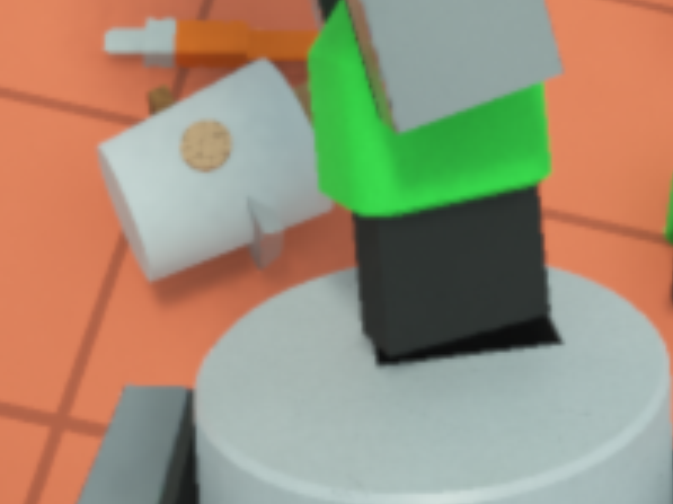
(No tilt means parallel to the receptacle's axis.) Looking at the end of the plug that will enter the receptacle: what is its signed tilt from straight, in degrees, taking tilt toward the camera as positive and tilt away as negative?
7°

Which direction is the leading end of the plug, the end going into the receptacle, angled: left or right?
right

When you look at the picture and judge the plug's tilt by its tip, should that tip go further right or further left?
The tip should go further left.

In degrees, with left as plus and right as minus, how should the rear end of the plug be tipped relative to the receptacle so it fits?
-3°

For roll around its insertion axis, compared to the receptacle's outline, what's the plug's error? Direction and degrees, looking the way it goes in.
Counterclockwise 17°

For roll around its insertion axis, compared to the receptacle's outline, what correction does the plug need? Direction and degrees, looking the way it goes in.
Clockwise 17°

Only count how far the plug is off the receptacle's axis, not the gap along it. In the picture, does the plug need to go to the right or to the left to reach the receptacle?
It needs to go to the right.

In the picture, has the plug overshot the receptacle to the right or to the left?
It has overshot to the left.

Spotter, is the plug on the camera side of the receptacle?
Yes

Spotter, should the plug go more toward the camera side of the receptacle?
No
